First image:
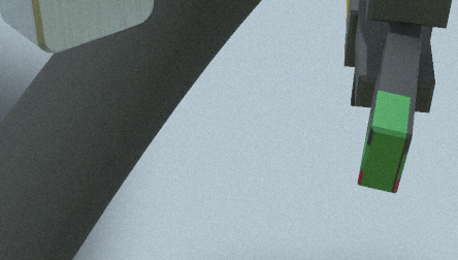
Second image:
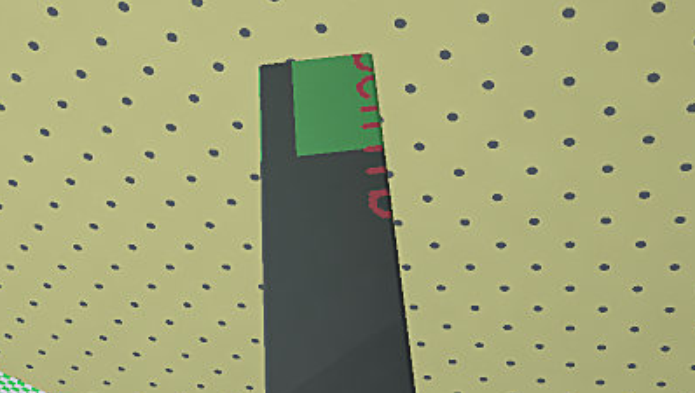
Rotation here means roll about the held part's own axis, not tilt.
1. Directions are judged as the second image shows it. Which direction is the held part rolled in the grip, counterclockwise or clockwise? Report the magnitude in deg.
Counterclockwise, 4.4°

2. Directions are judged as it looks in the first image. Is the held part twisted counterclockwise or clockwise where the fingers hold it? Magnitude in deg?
Clockwise, 4.4°
